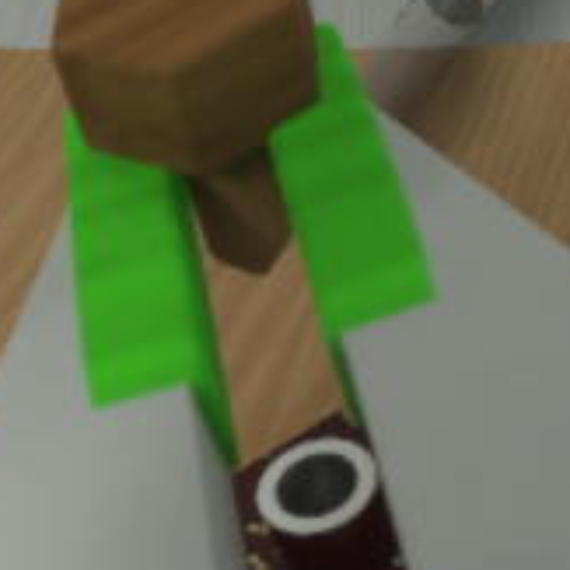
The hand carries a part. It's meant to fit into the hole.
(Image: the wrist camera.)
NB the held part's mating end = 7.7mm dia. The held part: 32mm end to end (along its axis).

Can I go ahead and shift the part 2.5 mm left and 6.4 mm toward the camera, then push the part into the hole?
Not yet. Tilt the part's back end 2.7° left and 5.7° away from the camera, pivoting on its tip. Then make that move, and slide it straight in.
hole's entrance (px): x=316, y=485
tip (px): x=260, y=268
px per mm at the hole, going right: 10.9

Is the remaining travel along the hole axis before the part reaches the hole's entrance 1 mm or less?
no
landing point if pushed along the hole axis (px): x=323, y=430
